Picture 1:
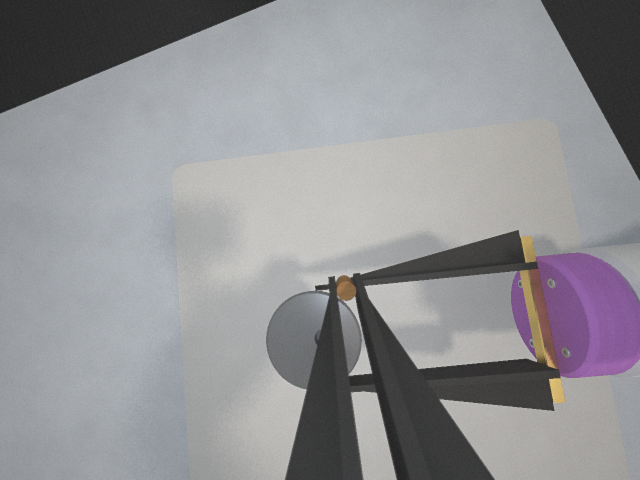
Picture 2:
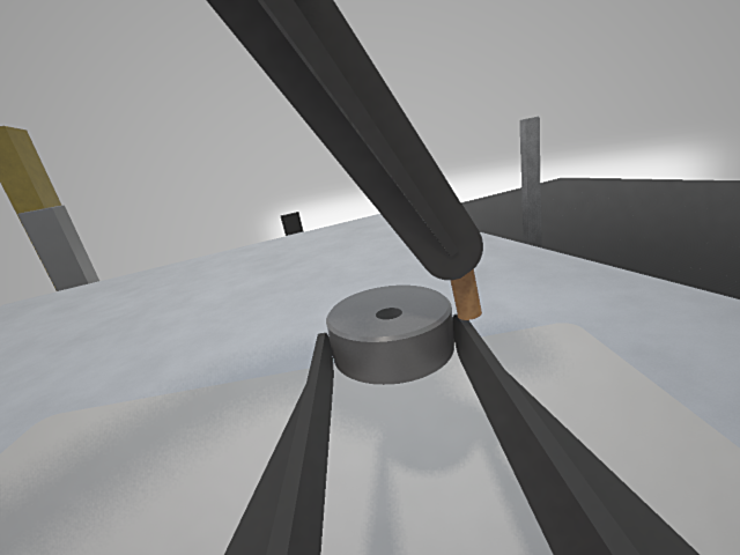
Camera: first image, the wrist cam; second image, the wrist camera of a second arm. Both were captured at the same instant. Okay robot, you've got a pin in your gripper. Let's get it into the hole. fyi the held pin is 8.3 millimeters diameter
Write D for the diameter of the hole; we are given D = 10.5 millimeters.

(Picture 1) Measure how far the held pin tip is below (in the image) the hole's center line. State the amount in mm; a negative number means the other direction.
-28.5
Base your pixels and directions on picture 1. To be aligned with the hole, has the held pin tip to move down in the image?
yes
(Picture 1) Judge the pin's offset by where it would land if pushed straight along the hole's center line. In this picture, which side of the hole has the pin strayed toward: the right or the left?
It has strayed toward the right.
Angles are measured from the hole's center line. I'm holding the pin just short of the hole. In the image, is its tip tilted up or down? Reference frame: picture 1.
Up
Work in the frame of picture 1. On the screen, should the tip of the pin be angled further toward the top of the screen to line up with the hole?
No
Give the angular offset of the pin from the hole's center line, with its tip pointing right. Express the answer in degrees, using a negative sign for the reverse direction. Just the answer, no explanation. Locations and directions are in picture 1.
0
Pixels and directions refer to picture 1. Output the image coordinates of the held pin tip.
[344, 283]
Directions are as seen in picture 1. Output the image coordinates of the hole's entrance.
[324, 338]
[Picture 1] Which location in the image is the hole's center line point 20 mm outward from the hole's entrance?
[323, 345]
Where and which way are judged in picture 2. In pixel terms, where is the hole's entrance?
[388, 313]
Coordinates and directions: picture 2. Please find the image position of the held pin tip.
[469, 314]
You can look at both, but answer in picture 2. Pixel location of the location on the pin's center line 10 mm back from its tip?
[464, 288]
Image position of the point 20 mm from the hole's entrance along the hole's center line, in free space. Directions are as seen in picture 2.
[382, 264]
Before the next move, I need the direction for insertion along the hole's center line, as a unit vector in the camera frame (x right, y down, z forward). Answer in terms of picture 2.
[0.15, 0.93, 0.33]
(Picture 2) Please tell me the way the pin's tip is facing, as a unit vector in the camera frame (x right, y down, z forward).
[0.27, 0.91, 0.32]
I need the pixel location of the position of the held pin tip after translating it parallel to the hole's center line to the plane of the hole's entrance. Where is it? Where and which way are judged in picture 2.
[469, 317]
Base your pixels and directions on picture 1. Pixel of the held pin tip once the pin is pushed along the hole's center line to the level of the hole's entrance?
[343, 283]
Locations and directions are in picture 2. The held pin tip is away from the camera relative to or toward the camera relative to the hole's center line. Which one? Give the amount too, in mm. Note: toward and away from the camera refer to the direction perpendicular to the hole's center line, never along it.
8.9 mm toward
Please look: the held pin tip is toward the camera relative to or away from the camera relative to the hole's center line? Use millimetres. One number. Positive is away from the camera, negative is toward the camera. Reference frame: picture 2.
-8.9
